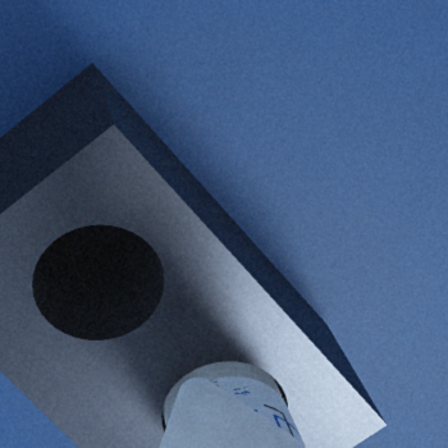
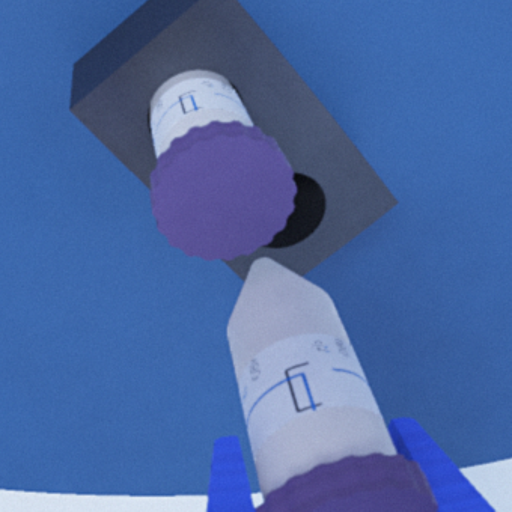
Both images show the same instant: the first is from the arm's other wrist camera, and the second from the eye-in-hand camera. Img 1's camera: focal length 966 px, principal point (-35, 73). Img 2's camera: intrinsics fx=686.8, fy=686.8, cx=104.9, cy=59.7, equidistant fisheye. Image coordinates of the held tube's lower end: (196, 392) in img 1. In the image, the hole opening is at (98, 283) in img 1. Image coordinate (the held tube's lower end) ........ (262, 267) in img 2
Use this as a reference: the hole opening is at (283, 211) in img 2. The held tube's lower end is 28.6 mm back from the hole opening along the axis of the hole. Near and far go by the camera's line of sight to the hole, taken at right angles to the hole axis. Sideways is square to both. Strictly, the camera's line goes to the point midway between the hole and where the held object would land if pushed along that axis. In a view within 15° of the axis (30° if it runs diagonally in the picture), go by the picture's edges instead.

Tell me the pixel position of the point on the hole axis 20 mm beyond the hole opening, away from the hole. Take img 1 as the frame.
(111, 347)
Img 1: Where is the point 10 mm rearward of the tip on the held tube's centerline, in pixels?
(212, 435)
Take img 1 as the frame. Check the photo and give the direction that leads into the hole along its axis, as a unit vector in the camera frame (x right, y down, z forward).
[0.02, -0.32, 0.95]
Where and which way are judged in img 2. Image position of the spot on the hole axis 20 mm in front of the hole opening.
(302, 252)
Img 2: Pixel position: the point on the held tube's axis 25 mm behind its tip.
(285, 337)
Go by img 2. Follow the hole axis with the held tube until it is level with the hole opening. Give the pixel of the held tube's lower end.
(240, 206)
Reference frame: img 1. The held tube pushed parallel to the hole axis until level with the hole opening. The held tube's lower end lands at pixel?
(164, 295)
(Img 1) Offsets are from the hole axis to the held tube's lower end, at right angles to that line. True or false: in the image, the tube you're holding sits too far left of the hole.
False
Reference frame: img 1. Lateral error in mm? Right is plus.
11.3 mm
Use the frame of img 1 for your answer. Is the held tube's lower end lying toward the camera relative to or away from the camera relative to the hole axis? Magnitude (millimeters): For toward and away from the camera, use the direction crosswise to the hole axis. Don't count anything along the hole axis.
5.8 mm away
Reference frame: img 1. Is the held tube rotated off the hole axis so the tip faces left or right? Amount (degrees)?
1 degree left
